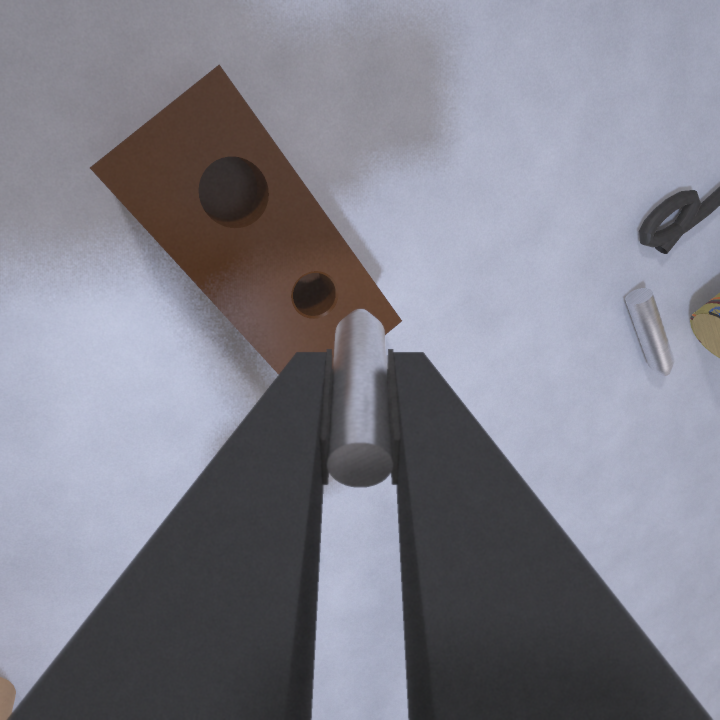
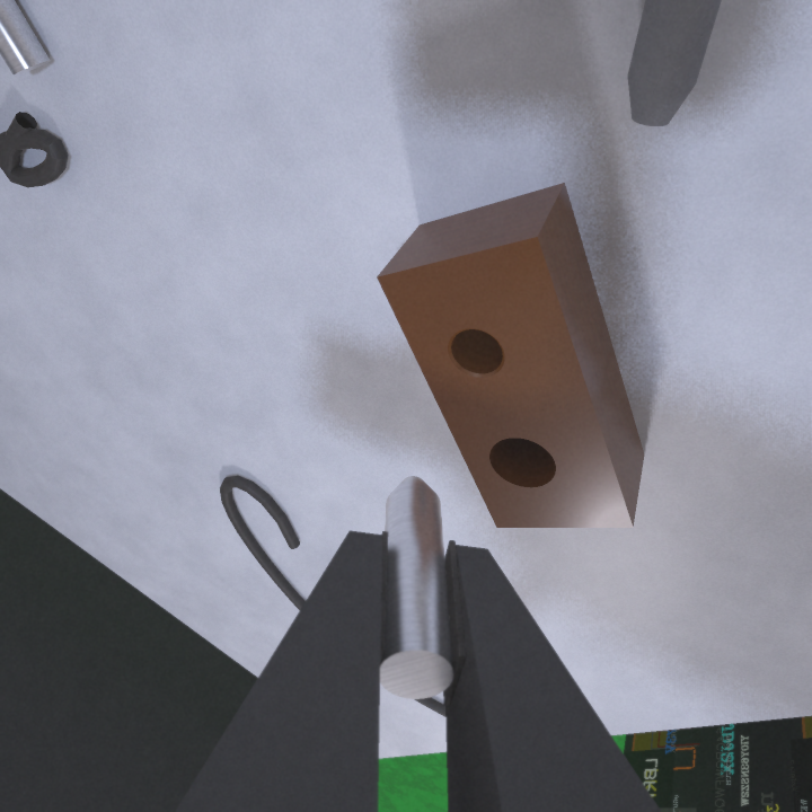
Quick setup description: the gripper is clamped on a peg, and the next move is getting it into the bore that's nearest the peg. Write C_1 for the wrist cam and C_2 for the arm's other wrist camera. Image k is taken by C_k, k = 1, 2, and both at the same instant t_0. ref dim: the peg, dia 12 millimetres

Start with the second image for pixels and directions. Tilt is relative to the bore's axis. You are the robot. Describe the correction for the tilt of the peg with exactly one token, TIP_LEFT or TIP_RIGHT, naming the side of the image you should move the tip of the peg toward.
TIP_RIGHT
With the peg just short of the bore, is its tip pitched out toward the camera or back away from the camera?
Back away from the camera
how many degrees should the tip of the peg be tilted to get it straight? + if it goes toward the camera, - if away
+18.0°
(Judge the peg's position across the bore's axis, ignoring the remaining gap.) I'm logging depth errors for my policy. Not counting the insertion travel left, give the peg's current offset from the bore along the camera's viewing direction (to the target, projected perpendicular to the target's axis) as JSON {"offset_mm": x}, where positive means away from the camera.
{"offset_mm": 5.7}
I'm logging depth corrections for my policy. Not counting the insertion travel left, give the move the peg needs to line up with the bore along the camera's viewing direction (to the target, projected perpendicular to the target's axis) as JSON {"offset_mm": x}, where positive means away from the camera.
{"offset_mm": -5.7}
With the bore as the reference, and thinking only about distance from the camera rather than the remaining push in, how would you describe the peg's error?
Further from the camera than the target
